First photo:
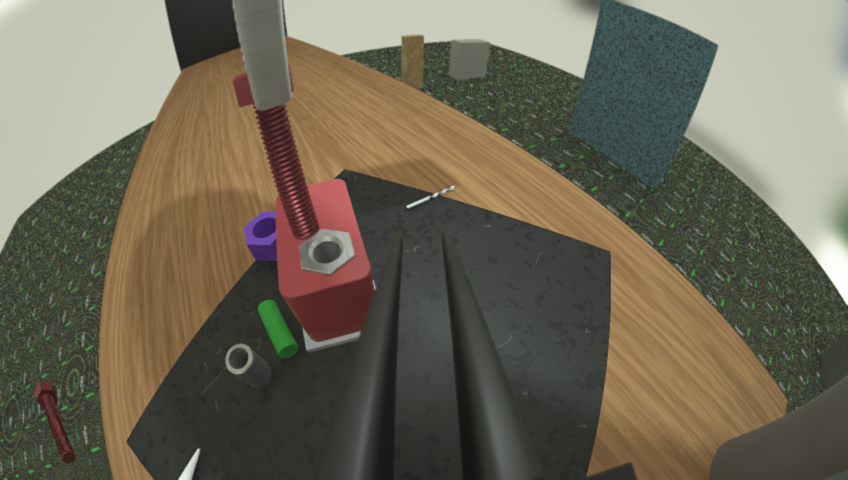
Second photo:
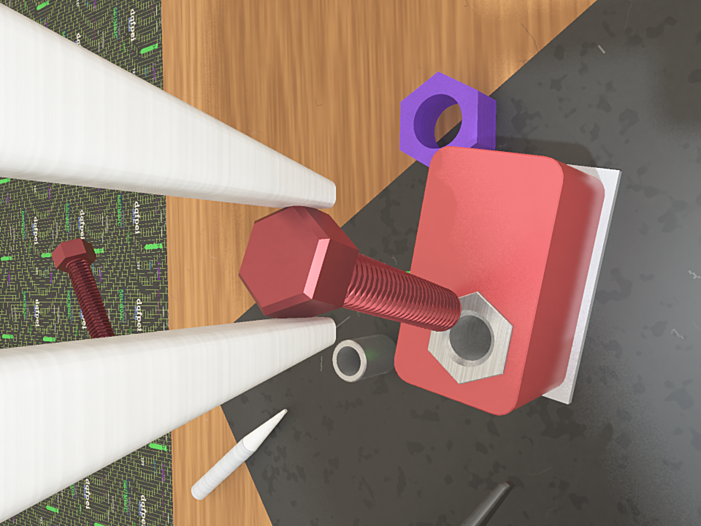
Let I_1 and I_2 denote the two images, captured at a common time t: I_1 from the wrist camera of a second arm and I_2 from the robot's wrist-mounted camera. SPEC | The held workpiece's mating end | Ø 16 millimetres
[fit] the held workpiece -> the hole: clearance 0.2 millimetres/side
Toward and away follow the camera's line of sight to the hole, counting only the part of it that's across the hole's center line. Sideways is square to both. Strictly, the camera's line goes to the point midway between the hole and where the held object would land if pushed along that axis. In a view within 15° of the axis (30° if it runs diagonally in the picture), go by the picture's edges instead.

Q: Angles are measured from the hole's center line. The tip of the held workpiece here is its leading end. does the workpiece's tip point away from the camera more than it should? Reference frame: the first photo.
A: no
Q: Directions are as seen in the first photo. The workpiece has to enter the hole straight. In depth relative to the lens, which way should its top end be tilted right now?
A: Toward the lens
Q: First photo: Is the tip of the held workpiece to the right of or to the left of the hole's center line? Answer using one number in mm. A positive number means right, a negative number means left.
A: -7.0
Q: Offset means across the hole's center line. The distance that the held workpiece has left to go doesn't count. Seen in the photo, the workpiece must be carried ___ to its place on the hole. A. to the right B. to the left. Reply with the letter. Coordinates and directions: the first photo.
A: A
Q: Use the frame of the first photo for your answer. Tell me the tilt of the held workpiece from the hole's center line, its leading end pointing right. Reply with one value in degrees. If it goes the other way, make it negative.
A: 0
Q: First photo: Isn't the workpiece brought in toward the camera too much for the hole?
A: No
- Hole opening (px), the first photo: (325, 249)
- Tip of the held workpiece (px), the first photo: (306, 231)
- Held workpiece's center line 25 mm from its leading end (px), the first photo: (293, 192)
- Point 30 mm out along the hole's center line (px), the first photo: (313, 208)
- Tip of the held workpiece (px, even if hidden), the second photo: (441, 309)
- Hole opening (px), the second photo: (467, 338)
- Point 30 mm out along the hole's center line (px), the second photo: (427, 347)
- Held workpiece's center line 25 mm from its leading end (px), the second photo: (407, 298)
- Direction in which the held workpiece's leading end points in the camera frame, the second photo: [0.56, 0.20, 0.80]
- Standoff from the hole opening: 8.1 mm
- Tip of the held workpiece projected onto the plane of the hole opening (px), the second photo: (452, 308)
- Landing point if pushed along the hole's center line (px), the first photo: (310, 241)
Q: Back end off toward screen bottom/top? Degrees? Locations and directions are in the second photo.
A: Toward screen top, 11°
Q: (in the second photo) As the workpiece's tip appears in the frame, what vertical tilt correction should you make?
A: Tip tilted up
